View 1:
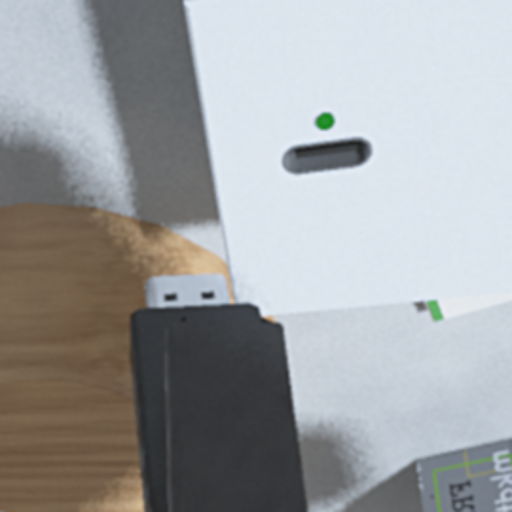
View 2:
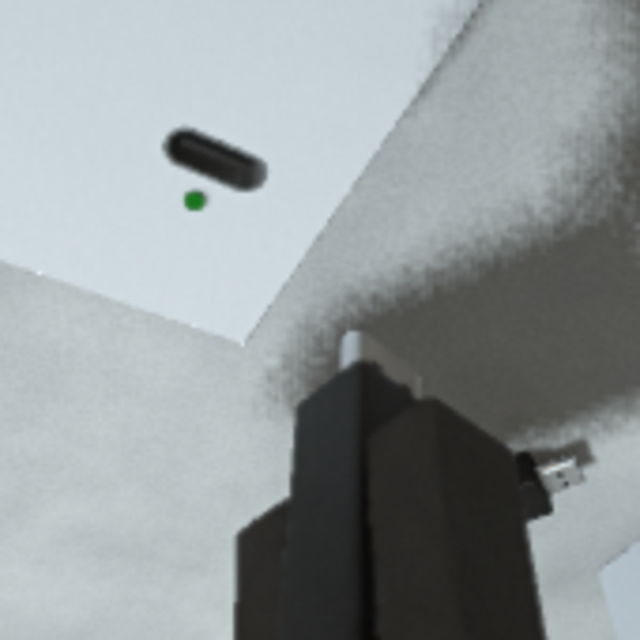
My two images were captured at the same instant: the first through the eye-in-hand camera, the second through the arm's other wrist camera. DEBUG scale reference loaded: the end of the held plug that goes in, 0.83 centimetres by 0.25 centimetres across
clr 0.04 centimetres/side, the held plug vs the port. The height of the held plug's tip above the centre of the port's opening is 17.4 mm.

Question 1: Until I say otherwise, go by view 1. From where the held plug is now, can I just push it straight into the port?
Not yet. Tilt the held plug's tail end 8.7 degrees left, pivoting on its tip. Roll it 12.2 degrees counterclockwise, as seen from its tail end. Move the held plug 14.7 mm right and 1.2 mm toward the camera. Then slide it straight in.
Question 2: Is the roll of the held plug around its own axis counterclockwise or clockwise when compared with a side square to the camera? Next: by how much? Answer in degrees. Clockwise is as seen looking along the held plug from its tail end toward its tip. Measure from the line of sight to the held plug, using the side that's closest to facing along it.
9.3 degrees clockwise
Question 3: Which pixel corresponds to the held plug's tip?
(185, 282)
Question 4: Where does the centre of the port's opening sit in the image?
(326, 156)
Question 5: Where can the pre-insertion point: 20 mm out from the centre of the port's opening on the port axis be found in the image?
(336, 287)
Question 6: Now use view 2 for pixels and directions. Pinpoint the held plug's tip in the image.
(380, 359)
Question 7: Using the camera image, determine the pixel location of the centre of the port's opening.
(216, 160)
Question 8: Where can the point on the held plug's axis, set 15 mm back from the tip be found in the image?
(379, 493)
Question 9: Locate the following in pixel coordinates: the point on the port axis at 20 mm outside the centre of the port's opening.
(226, 324)
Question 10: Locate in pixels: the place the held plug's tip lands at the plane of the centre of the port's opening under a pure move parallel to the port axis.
(357, 222)
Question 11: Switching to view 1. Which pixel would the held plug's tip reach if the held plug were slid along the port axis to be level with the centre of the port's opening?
(192, 172)
